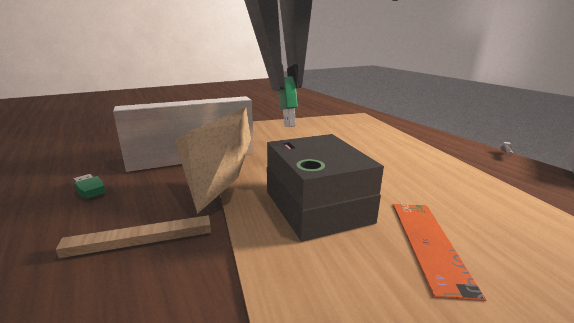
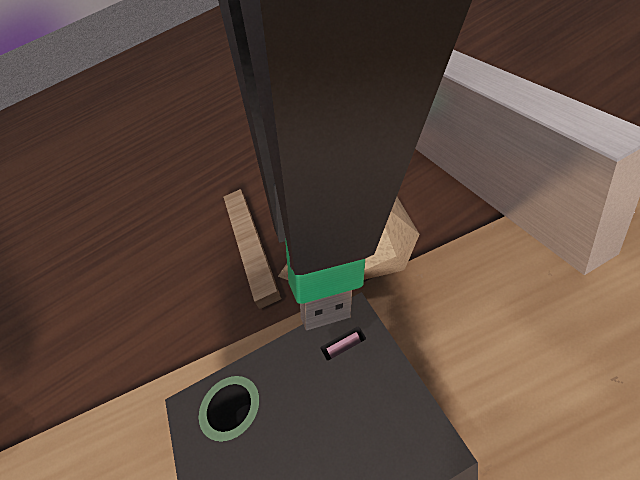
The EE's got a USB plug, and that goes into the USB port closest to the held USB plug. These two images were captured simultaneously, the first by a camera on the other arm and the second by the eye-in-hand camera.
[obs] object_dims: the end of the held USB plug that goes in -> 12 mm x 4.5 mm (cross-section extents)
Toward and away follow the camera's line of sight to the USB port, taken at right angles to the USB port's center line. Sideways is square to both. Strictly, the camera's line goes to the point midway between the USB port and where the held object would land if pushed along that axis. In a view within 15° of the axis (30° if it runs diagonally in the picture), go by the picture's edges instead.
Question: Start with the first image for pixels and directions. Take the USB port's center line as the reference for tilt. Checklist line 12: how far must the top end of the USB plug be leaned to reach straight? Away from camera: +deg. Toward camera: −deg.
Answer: -15°
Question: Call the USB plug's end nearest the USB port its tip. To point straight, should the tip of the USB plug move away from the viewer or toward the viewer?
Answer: away
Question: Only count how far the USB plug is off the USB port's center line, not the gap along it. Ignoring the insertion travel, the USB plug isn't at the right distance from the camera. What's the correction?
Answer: Move it farther from the camera.
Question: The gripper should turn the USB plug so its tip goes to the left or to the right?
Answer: So the tip goes to the left.
